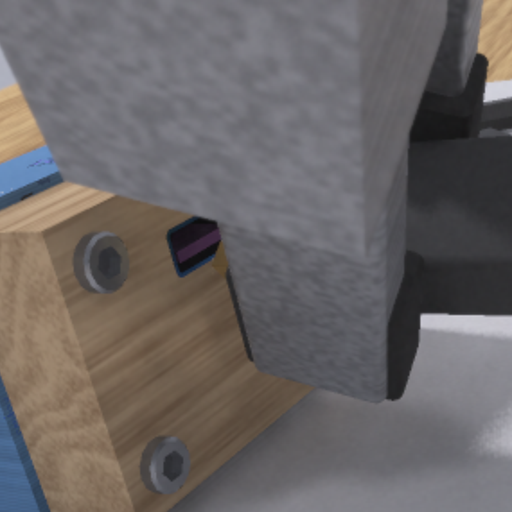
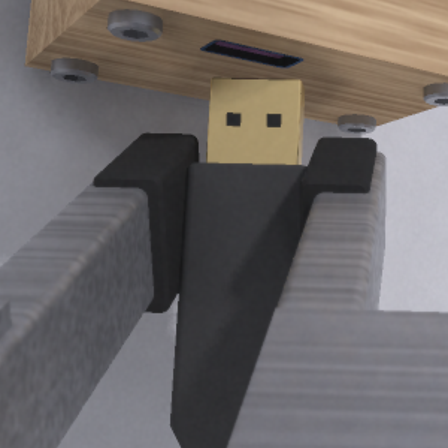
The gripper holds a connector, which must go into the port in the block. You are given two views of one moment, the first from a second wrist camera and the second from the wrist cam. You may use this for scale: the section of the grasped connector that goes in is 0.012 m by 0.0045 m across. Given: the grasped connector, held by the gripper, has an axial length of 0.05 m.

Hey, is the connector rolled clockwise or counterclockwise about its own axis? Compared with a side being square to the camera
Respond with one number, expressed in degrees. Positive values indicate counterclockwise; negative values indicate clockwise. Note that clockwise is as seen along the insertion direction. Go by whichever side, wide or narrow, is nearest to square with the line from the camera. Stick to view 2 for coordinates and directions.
10
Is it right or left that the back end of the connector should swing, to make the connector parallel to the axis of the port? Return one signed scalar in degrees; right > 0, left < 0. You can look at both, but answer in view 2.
0
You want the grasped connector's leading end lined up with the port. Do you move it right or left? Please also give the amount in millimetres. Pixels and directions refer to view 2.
left, 1 mm
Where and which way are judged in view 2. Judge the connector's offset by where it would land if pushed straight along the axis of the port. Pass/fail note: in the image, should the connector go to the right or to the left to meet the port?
To the left
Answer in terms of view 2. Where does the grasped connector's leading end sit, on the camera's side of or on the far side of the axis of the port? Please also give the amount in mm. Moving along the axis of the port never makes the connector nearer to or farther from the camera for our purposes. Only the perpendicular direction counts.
far side, 1 mm
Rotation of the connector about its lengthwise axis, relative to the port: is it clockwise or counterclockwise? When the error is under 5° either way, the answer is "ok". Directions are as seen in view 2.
counterclockwise
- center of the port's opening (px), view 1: (207, 235)
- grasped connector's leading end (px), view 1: (238, 231)
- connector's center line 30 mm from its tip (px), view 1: (469, 227)
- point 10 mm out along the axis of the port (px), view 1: (276, 234)
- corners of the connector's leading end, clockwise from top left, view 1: (244, 177), (265, 200), (231, 286), (209, 265)
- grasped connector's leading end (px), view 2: (258, 82)
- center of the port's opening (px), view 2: (252, 54)
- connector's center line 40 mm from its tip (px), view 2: (242, 388)
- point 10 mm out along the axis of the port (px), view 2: (248, 127)
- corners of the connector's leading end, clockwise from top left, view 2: (210, 76), (301, 78), (305, 88), (217, 86)
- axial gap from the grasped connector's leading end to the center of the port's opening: 4 mm
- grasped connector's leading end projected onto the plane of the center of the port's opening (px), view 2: (260, 56)
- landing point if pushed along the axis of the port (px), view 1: (213, 232)
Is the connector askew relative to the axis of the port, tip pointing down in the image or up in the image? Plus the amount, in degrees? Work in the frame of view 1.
0°
